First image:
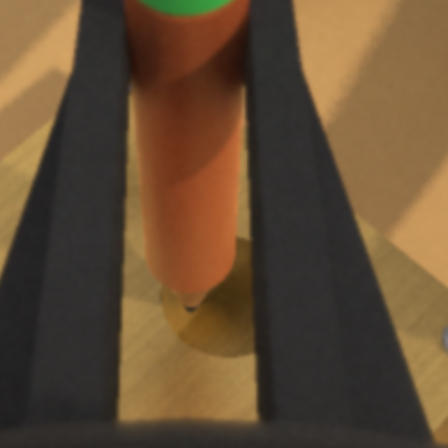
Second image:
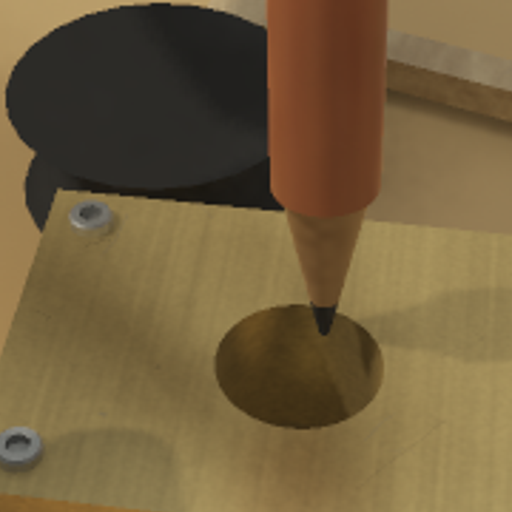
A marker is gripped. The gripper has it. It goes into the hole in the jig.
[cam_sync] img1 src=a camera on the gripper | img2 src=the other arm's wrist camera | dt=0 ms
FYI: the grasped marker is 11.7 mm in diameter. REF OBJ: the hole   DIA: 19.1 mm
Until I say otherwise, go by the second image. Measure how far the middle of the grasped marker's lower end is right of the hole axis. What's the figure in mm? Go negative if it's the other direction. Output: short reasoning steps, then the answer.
Leading end at (324, 332), hole at (299, 364)
Gap along the axis ≈ 0.2 mm
Pushed straight in, it lands at (324, 333)
Its miss has a component of 22.8 px right
Scale that way ≈ 8.84 px/mm
Offset = 22.8 / 8.84 = 2.6 mm
Final answer: +2.6
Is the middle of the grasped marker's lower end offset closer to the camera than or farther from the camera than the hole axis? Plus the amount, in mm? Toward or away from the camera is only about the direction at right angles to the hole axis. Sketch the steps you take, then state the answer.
The second image: leading end at (324, 332), hole at (299, 364)
The first image: leading end at (190, 309), hole at (227, 295)
Let g be the gap along the axis, d the offset away from the second image's camera, and s the offset to the right in the second image
s ≈ 2.6 mm
In the second image it looks 3.8 mm out along the axis: 0.68 g + 0.73 d - 0.01 s = 3.8
In the first image it looks -2.3 mm out along the axis: 0.44 g - 0.72 d + 0.53 s = -2.3
Solving: g = 0.1 mm, d = 5.2 mm
Final answer: 5.2 mm farther
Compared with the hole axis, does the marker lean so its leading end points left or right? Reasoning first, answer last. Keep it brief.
Leading end at (324, 332)
30 mm back along its center line: (326, 110)
If it were straight, that would be at (338, 123)
The difference has a component of 12.9 px left
At about 9.98 px/mm, that's 12.9 / 9.98 = 1.3 mm
Its tail end leans asin(1.3 / 30) = 2° that way, so its leading end points right
Final answer: Right
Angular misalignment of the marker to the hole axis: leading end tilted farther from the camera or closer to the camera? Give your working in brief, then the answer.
Leading end at (324, 332)
30 mm back along its center line: (326, 110)
If it were straight, that would be at (338, 123)
The difference has a component of 12.8 px farther from the camera
At about 6.18 px/mm, that's 12.8 / 6.18 = 2.1 mm
Its tail end leans asin(2.1 / 30) = 4° that way, so its leading end points closer to the camera
Final answer: Closer
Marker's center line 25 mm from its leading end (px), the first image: (189, 237)
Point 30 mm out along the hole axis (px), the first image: (234, 188)
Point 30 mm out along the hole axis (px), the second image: (310, 155)
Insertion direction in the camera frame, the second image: [0.00, 0.68, 0.73]
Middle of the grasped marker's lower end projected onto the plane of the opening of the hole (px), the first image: (190, 309)
